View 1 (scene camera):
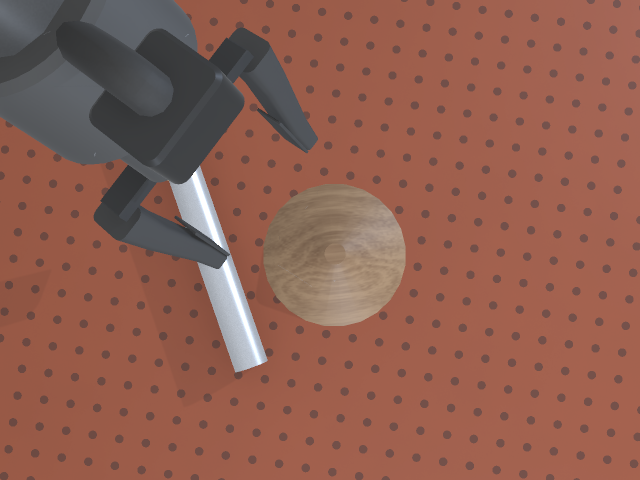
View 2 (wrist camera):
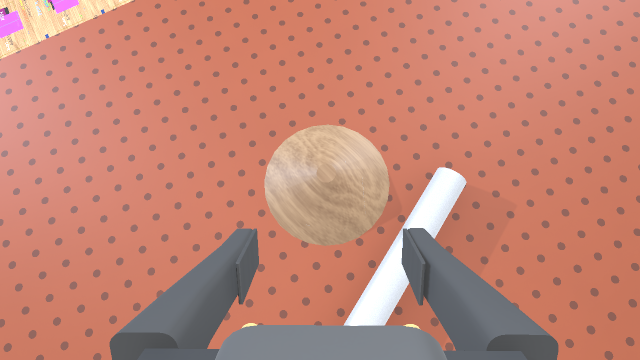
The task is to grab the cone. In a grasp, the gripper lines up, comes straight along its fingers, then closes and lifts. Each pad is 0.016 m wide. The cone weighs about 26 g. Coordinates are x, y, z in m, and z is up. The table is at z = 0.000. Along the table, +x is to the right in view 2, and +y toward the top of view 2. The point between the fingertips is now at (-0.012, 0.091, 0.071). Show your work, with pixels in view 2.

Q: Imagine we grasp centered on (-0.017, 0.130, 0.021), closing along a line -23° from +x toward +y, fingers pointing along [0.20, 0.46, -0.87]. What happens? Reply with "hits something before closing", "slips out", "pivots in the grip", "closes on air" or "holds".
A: Open fingertips: (273, 168) and (368, 207)
Their height above the table: 0.021 m
Way in: clear.
Between the pads: nothing. They close 0.002 m short of it.
Answer: closes on air
